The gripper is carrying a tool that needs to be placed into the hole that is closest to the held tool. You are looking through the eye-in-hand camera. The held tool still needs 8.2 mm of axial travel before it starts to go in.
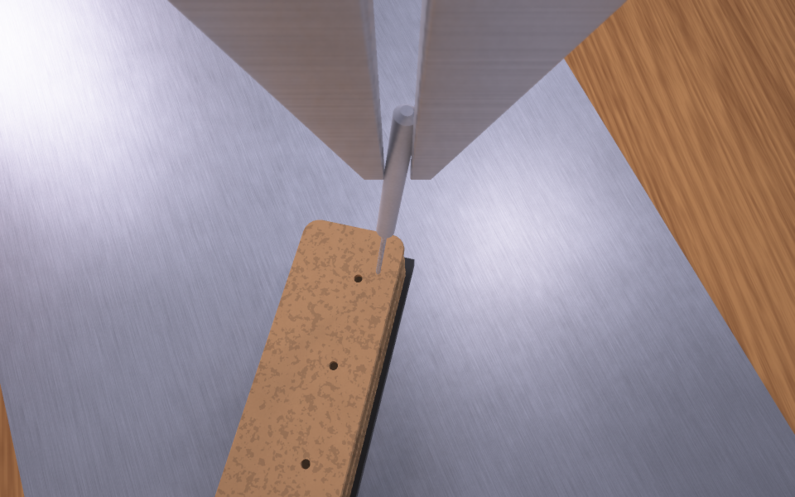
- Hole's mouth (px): x=358, y=278
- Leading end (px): x=377, y=274
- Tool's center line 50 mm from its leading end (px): x=387, y=217
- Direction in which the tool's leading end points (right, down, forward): [-0.10, 0.40, 0.91]
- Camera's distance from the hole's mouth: 23.1 cm
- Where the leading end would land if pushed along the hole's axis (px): x=378, y=281
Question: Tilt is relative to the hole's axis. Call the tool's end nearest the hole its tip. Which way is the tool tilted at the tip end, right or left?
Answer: Left
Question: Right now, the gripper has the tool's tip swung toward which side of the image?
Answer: Left
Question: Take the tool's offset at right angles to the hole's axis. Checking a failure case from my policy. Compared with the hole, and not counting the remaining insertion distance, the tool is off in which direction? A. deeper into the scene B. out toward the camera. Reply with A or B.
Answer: B
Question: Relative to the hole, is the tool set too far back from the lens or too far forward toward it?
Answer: Too far forward toward the lens, 3.2 mm.
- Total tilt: 7.4°
